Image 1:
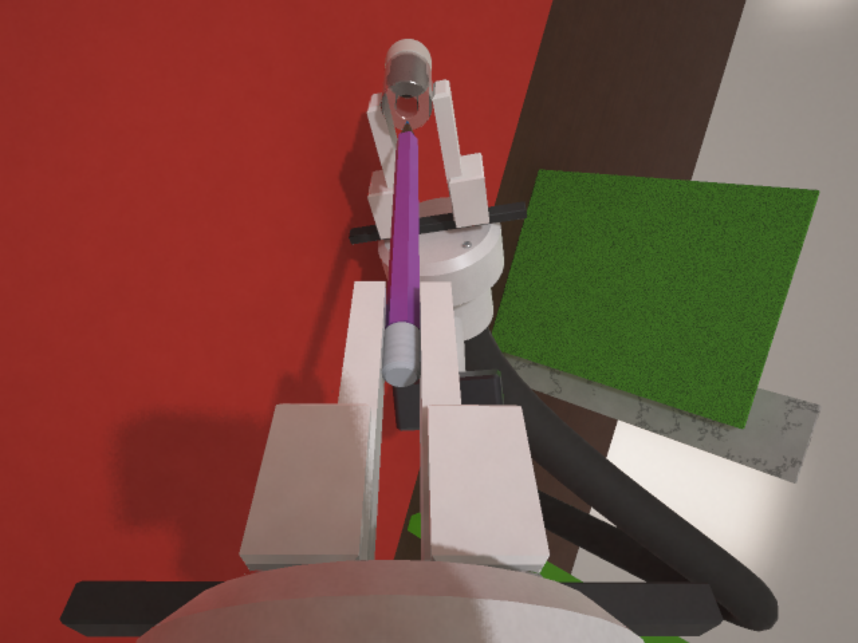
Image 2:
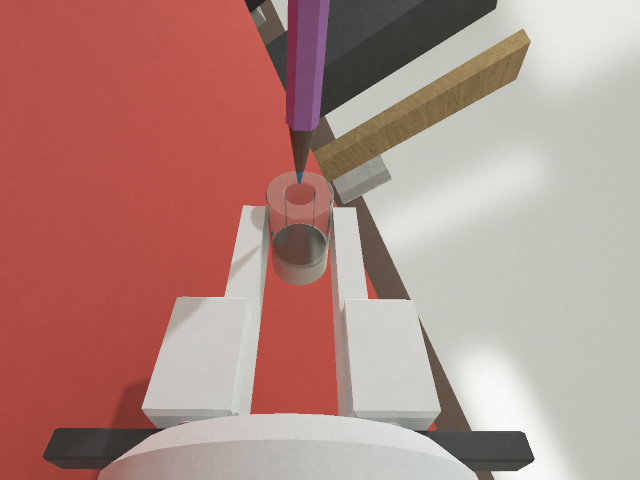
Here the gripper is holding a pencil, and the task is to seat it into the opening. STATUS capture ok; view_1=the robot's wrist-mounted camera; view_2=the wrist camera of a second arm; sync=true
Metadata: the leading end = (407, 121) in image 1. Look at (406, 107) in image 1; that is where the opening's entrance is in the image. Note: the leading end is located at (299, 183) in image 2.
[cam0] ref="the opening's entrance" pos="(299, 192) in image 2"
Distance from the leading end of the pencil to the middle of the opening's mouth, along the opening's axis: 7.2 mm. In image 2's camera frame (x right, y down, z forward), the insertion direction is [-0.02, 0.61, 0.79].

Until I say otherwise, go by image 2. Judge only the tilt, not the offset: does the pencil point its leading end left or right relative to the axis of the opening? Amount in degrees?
3 deg left
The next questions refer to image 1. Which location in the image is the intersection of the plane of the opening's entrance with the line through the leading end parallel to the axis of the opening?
(407, 113)
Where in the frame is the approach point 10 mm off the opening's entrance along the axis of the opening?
(406, 119)
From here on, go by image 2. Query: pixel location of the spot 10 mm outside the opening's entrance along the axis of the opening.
(299, 170)
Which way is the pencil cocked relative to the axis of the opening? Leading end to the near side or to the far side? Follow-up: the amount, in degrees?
8 deg to the near side
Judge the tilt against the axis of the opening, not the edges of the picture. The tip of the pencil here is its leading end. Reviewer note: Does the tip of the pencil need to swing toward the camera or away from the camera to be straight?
The tip needs to swing 8° away from the camera.
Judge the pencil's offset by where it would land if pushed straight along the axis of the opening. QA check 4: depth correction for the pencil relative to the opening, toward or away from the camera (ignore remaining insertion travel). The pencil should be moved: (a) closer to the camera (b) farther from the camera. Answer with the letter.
b
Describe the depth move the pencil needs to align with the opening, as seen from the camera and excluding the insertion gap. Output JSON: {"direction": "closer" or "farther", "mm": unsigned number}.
{"direction": "farther", "mm": 2.9}
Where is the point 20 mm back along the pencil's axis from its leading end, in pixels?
(302, 123)
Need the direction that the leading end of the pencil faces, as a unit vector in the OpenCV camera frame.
[-0.07, 0.71, 0.70]
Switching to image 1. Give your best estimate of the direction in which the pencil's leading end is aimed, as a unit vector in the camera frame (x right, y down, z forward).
[0.00, -0.70, 0.71]
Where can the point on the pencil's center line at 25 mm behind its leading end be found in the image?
(406, 147)
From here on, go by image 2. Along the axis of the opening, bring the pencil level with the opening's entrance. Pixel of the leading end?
(299, 199)
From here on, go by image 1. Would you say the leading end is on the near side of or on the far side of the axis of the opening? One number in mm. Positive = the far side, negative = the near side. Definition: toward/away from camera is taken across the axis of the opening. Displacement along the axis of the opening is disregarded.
2.8
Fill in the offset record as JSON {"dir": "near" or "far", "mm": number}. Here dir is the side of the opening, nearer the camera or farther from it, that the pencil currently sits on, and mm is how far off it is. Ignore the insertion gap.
{"dir": "far", "mm": 2.8}
